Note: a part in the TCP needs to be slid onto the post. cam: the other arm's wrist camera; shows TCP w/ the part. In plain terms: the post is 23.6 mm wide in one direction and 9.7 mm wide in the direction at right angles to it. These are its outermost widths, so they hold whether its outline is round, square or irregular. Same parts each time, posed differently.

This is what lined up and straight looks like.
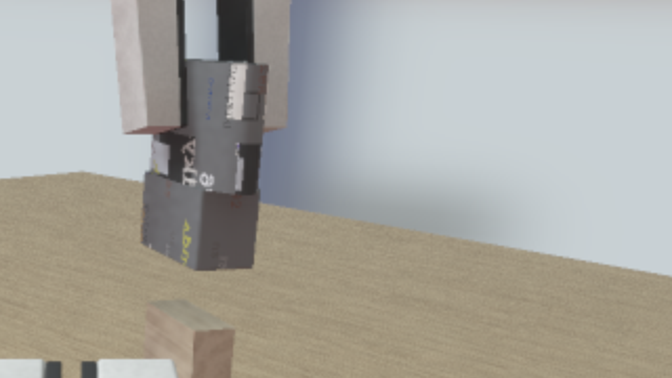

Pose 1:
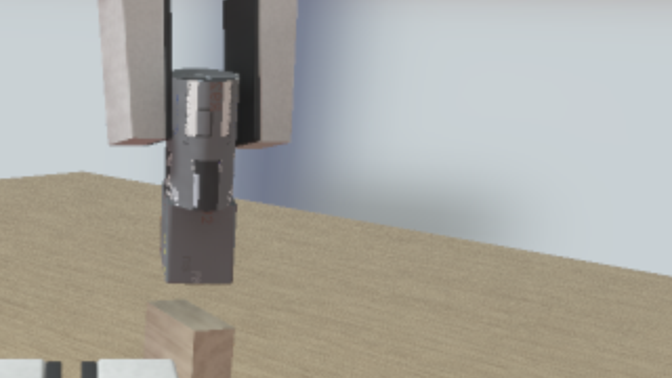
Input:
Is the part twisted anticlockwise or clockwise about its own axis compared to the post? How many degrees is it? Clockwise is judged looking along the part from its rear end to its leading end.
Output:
23° clockwise
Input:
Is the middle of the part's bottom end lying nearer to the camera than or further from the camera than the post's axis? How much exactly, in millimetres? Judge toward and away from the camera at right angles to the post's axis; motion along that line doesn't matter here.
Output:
0.4 mm further
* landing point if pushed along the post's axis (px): (190, 313)

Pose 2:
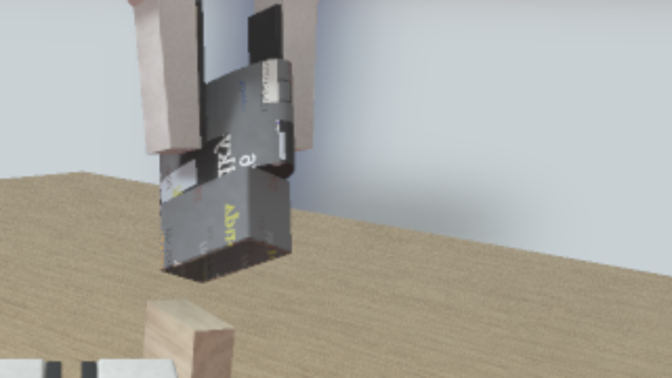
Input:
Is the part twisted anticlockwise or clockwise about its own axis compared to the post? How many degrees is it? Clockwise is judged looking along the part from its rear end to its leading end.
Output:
14° anticlockwise
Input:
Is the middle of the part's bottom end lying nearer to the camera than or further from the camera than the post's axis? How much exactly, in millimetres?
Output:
3.4 mm further
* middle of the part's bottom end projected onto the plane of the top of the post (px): (219, 312)

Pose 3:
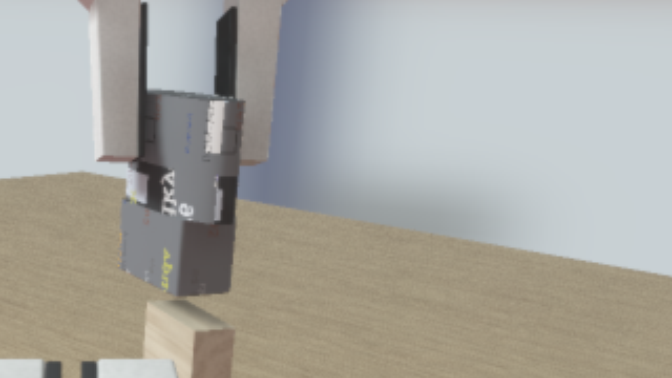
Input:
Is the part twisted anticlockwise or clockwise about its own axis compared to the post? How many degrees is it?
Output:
4° anticlockwise
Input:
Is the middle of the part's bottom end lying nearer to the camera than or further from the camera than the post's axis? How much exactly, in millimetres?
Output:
5.9 mm further
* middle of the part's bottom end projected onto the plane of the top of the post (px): (169, 305)

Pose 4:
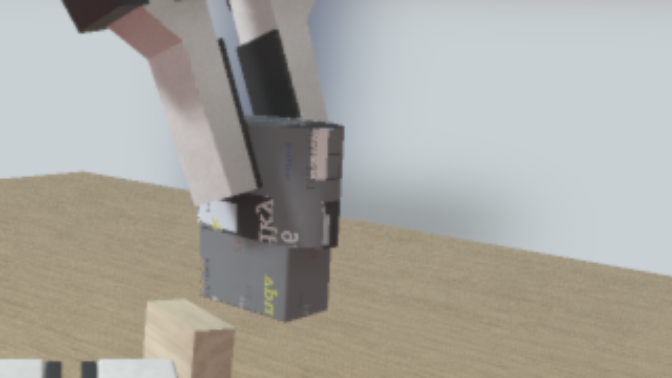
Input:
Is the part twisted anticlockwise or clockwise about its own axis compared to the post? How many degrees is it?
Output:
15° anticlockwise
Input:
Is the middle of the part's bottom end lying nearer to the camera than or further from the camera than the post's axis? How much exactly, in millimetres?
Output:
9.8 mm further
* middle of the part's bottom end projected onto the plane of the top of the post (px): (260, 308)

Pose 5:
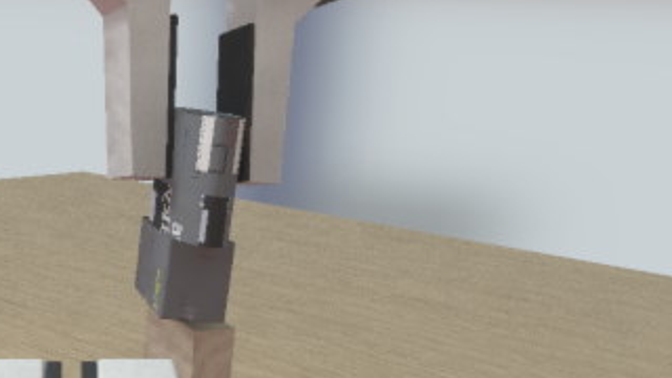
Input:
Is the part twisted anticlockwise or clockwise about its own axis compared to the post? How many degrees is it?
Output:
13° clockwise
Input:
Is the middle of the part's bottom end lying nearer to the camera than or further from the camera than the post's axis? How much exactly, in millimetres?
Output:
4.4 mm nearer
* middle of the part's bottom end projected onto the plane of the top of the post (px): (175, 318)

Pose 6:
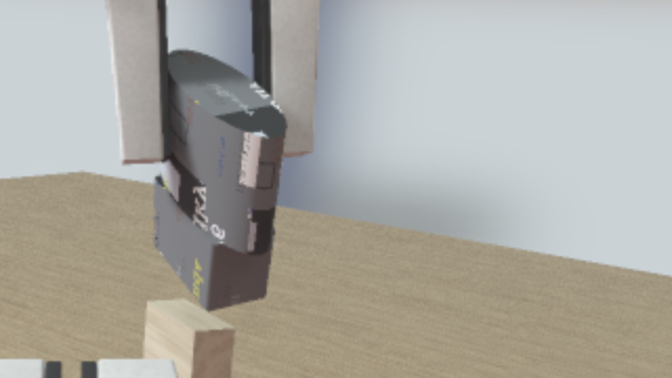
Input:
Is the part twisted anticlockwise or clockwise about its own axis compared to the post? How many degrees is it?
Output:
0°
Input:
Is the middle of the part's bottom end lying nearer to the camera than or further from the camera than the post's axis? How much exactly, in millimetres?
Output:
4.7 mm nearer
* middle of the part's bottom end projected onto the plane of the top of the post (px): (202, 321)

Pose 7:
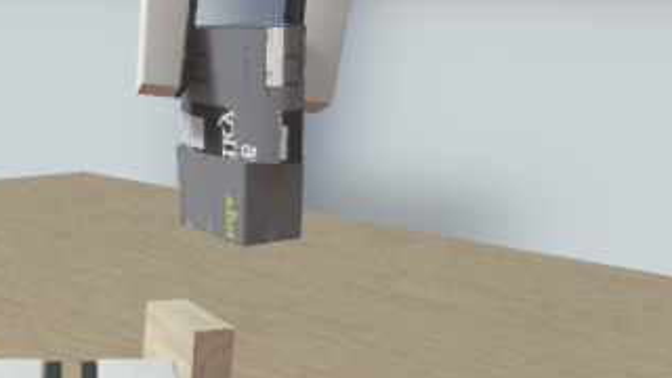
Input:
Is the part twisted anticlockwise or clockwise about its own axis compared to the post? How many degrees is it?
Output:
2° anticlockwise
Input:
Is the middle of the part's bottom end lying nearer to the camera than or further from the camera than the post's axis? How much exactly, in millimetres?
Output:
3.7 mm nearer
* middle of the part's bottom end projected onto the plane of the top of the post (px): (227, 322)
